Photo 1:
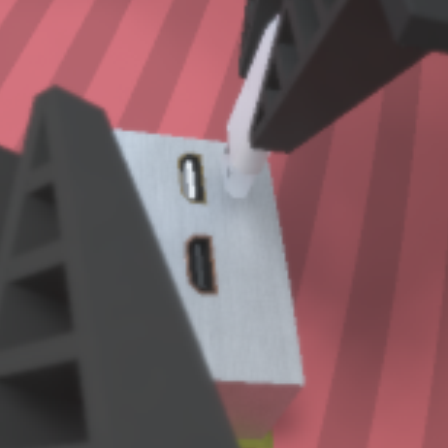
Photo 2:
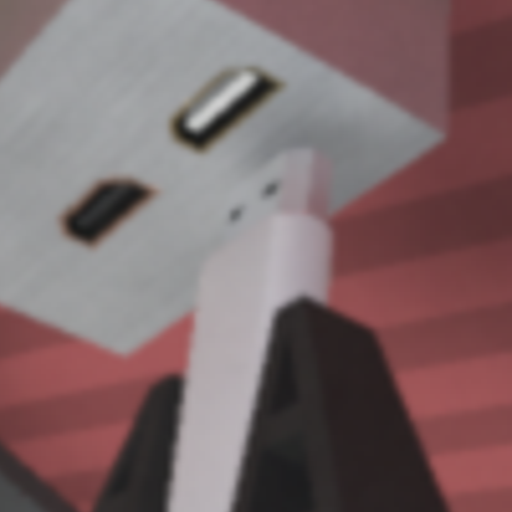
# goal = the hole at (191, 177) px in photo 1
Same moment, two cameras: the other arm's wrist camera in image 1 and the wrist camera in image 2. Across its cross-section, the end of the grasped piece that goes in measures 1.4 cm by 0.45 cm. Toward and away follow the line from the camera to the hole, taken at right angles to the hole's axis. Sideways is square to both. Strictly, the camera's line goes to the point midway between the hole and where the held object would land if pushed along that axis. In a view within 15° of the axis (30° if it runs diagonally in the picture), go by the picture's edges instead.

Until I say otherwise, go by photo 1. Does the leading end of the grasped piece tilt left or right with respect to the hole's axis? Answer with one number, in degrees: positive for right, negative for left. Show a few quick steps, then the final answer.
Leading end at (232, 174)
10 mm back along its center line: (245, 145)
If it were straight, that would be at (244, 145)
The difference has a component of 0.5 px right
At about 4.49 px/mm, that's 0.5 / 4.49 = 0.1 mm
Its rear end leans asin(0.1 / 10) = 1° that way, so its leading end points left
Answer: -1

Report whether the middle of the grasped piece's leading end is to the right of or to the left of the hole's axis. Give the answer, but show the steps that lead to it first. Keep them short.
Leading end at (232, 174), hole at (191, 177)
Gap along the axis ≈ 3.9 mm
Pushed straight in, it lands at (227, 185)
Its miss has a component of 36.2 px right
Scale that way ≈ 4.29 px/mm
Offset = 36.2 / 4.29 = 8.4 mm
Answer: right

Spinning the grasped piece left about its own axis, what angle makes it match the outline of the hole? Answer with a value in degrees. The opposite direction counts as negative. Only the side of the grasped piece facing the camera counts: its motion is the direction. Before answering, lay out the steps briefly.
Across its leading end, its midline runs from (222, 173) to (241, 176)
Matched to the hole, that would run from (222, 173) to (241, 175)
So it's rolled about 1° left
Answer: -1
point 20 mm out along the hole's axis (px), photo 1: (214, 117)
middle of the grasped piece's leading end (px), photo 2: (274, 178)
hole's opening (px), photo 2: (219, 108)
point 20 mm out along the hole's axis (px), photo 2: (193, 267)
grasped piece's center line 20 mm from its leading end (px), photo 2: (255, 342)
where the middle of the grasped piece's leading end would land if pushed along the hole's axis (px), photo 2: (277, 149)
